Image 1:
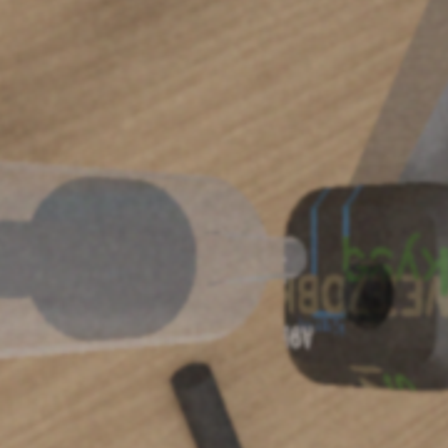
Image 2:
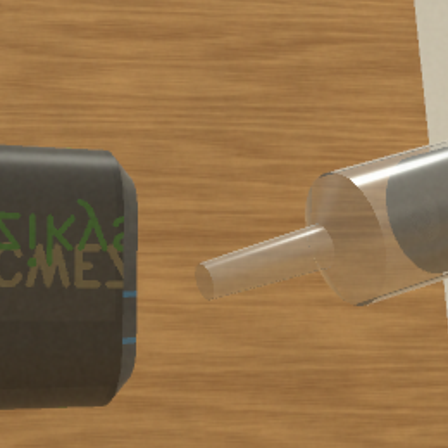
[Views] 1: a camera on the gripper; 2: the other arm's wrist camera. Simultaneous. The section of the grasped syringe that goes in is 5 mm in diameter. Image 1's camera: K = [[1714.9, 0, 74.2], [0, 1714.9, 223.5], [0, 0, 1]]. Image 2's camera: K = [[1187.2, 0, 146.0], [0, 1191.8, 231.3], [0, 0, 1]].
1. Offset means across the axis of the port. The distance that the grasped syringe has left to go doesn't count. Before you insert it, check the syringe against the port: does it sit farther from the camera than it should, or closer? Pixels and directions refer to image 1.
Farther
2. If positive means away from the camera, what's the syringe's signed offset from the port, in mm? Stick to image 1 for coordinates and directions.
+1.6 mm
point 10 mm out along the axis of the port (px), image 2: (192, 267)
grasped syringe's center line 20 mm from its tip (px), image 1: (182, 258)
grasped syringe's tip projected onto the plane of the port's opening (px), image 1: (354, 258)
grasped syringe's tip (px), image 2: (204, 281)
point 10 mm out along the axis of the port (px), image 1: (298, 293)
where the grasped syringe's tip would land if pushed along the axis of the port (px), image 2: (117, 281)
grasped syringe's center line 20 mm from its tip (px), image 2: (359, 234)
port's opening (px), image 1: (366, 293)
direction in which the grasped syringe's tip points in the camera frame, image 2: [-0.89, 0.25, -0.39]
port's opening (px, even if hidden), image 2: (105, 266)
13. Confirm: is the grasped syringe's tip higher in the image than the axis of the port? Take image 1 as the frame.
yes
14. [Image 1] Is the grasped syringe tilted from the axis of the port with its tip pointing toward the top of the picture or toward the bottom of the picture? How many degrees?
1° up
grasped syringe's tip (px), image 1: (288, 257)
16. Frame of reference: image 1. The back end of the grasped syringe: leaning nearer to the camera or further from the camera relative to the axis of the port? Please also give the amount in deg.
16° nearer
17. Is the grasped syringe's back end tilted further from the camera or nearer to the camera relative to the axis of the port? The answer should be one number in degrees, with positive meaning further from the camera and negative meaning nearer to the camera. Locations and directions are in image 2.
+1
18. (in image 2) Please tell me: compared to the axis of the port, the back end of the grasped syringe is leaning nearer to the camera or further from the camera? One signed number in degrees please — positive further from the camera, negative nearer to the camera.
+1
